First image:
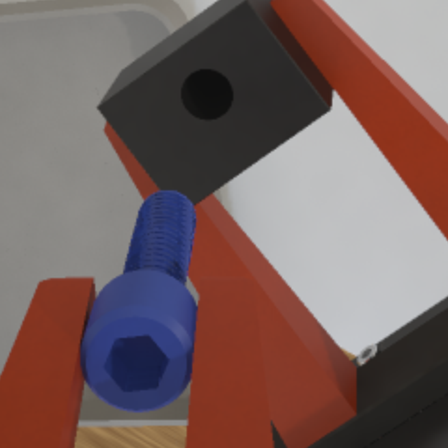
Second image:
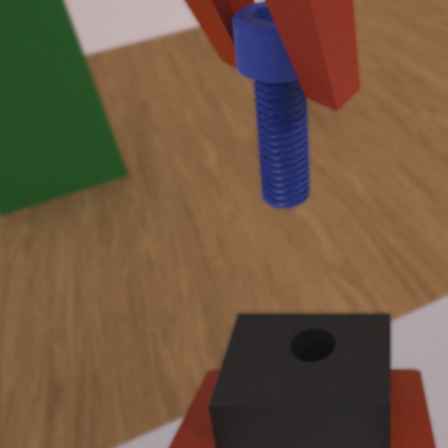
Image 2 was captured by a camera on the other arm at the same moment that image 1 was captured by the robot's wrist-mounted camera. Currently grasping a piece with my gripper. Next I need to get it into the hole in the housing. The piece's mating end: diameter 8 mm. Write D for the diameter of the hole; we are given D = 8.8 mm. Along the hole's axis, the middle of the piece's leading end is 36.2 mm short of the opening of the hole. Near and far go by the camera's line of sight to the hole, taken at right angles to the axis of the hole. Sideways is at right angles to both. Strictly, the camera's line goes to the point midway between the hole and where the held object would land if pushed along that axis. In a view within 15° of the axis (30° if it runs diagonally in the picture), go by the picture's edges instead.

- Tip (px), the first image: (167, 216)
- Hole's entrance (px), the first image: (207, 94)
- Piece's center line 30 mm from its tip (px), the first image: (138, 352)
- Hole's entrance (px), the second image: (313, 344)
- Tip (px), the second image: (286, 195)
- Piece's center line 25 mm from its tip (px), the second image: (279, 57)
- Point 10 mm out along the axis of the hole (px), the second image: (310, 304)
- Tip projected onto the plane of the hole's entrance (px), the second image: (300, 356)
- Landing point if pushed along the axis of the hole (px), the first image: (207, 115)
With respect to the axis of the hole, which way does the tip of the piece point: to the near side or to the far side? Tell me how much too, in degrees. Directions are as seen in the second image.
Far side, 5°
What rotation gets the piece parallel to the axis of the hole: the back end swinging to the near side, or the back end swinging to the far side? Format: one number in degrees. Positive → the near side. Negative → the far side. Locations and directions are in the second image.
-5
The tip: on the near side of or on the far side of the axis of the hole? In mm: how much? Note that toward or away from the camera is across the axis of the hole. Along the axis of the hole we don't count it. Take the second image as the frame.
Near side, 3 mm
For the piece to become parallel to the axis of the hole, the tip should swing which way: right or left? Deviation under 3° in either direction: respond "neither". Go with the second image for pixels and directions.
neither
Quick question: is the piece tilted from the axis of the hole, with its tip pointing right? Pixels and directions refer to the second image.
No
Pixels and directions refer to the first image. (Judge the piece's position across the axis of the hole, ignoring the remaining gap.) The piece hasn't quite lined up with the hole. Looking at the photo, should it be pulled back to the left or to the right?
It should be pulled back to the left.
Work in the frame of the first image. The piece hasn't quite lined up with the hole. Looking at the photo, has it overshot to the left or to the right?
It has overshot to the right.
